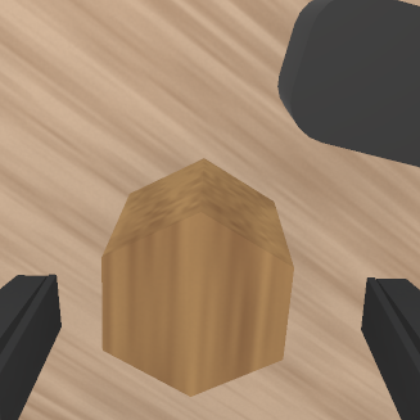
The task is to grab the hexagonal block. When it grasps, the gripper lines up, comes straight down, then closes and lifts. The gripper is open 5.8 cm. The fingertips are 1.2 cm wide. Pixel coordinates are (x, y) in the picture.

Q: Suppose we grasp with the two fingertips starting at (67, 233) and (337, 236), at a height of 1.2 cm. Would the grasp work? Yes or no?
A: Yes
